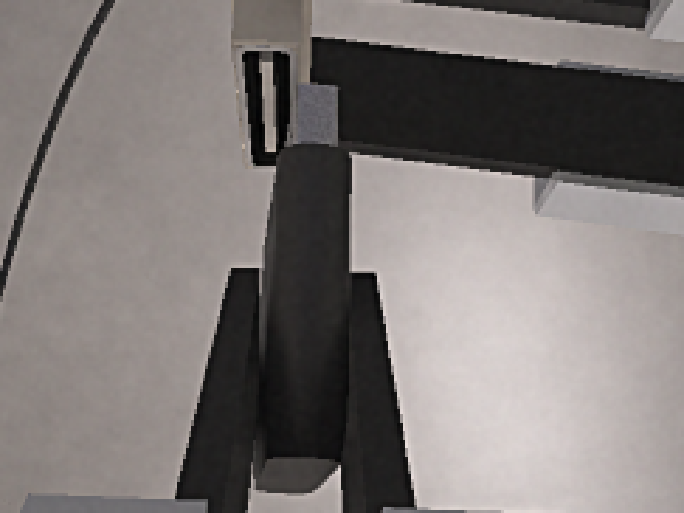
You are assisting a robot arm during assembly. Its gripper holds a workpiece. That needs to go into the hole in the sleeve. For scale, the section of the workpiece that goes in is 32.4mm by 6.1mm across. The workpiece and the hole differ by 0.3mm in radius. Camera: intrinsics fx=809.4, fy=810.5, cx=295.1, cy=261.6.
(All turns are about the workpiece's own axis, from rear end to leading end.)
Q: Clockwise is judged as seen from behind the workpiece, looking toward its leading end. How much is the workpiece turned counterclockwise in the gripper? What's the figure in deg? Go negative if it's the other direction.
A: -5

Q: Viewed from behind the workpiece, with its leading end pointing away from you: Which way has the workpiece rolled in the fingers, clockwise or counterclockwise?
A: clockwise

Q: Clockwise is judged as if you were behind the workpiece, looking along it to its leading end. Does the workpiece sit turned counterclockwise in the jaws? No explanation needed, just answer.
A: no
